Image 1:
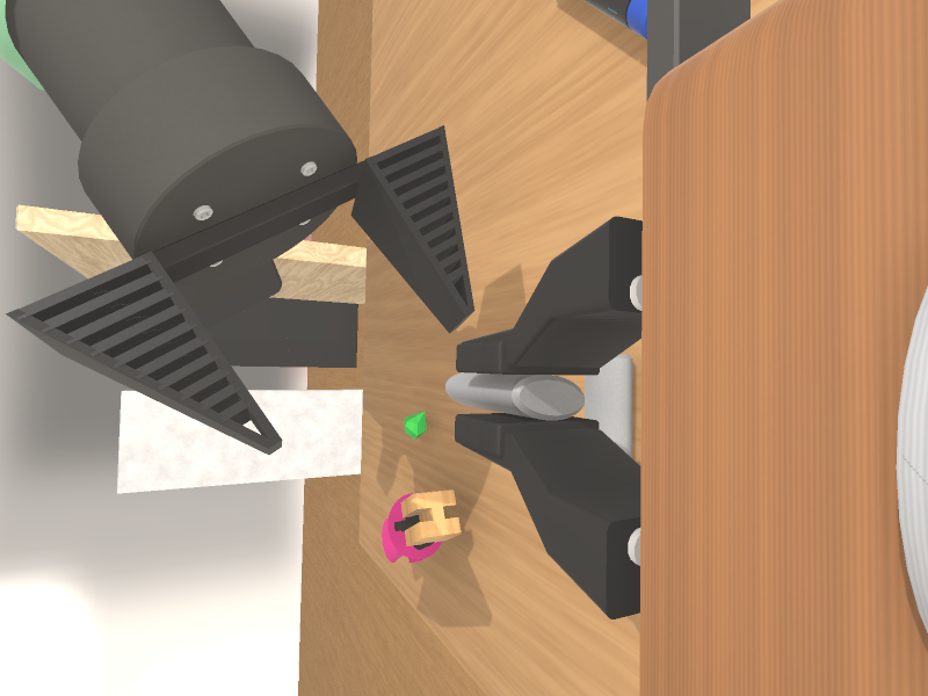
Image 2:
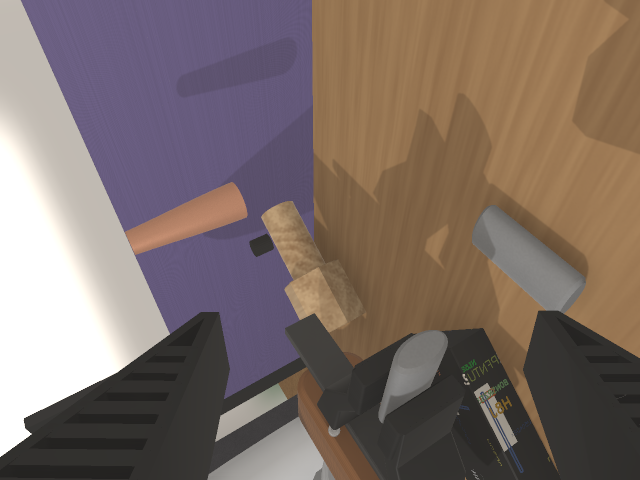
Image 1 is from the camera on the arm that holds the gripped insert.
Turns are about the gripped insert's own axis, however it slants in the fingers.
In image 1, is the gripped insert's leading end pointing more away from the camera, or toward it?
away
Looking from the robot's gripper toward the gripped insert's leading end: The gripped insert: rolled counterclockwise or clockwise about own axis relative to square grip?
clockwise
